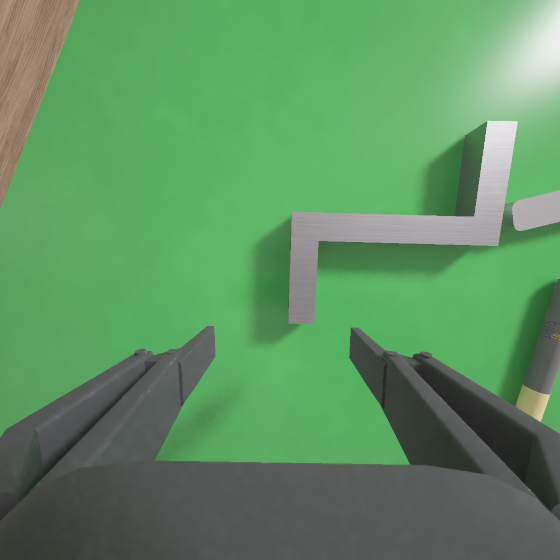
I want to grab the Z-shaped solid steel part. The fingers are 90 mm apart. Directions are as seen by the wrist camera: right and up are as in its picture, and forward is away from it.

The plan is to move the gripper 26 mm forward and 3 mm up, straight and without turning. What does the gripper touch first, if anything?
Nothing

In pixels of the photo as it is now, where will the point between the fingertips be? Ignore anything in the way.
[282, 328]

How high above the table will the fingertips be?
28 mm
